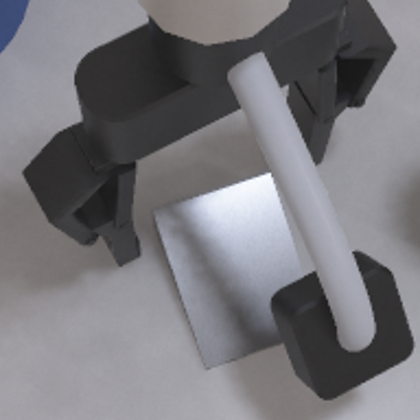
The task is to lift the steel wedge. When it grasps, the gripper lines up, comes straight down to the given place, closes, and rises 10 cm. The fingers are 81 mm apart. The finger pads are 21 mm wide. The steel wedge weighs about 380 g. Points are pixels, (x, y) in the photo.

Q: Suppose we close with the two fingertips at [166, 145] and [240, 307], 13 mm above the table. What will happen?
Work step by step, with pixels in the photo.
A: Way in: clear.
The fingers overlap it by 10 mm from their tips.
They meet a corner or a slope.
That's too steep for friction to hold.
Answer: It slips out of the fingers as they lift.
